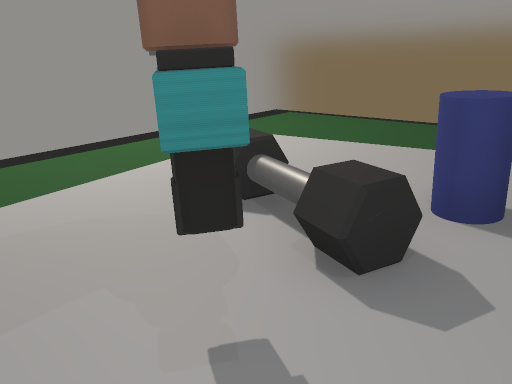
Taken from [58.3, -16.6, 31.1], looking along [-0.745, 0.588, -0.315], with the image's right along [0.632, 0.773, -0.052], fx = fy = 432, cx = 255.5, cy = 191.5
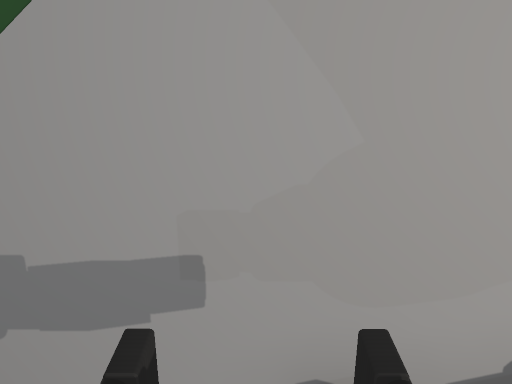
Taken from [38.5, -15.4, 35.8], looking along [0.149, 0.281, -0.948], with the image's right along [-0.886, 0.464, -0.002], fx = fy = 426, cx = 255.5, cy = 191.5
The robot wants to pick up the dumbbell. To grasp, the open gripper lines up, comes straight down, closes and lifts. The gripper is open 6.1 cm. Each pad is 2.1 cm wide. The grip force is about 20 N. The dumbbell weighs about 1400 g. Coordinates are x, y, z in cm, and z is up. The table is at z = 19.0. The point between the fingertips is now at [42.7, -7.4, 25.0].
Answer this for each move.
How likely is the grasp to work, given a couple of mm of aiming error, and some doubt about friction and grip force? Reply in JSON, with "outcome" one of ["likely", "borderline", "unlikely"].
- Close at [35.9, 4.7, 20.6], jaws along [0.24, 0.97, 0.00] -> {"outcome": "likely"}
